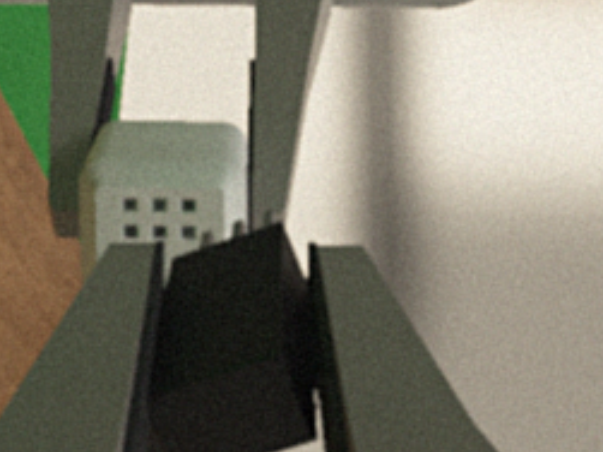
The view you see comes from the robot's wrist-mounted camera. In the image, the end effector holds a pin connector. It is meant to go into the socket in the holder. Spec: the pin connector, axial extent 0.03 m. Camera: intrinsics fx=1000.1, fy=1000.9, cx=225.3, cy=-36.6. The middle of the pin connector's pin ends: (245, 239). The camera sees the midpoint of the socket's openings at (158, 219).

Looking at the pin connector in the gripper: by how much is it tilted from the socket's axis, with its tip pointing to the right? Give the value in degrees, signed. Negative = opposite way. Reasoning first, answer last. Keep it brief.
Tip at (245, 239)
20 mm back along its center line: (235, 346)
If it were straight, that would be at (241, 350)
The difference has a component of 6.9 px to the left
At about 11.7 px/mm, that's 6.9 / 11.7 = 0.6 mm
Its rear end leans asin(0.6 / 20) = 2° that way, so its tip points to the right
Answer: +2
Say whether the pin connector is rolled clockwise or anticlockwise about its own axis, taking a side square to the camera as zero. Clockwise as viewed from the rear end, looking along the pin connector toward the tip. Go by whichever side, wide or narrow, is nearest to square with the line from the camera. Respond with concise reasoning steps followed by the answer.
Across its tip, its midline runs from (209, 251) to (281, 227)
Square to the camera, that would run from (207, 235) to (283, 243)
So it's rolled about 26° anticlockwise
Answer: anticlockwise
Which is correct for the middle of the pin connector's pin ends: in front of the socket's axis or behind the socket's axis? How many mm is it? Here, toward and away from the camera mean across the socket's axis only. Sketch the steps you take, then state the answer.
Tip at (245, 239), socket at (158, 219)
Gap along the axis ≈ 14.3 mm
Pushed straight in, it lands at (247, 182)
Its miss has a component of 48.2 px toward the viewer
Scale that way ≈ 7.76 px/mm
Offset = 48.2 / 7.76 = 6.2 mm
Answer: in front, 6.2 mm
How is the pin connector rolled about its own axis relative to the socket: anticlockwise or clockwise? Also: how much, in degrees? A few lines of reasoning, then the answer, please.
Across its tip, its midline runs from (209, 251) to (281, 227)
Matched to the socket, that would run from (207, 238) to (283, 240)
So it's rolled about 22° anticlockwise
Answer: anticlockwise, 22°
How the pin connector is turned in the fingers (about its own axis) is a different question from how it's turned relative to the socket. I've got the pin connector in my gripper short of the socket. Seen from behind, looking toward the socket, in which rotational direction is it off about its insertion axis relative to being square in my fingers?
Counter-clockwise
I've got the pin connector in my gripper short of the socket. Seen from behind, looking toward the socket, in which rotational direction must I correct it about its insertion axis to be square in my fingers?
Clockwise
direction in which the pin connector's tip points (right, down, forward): [0.06, -0.19, 0.98]
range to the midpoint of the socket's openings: 12.5 cm
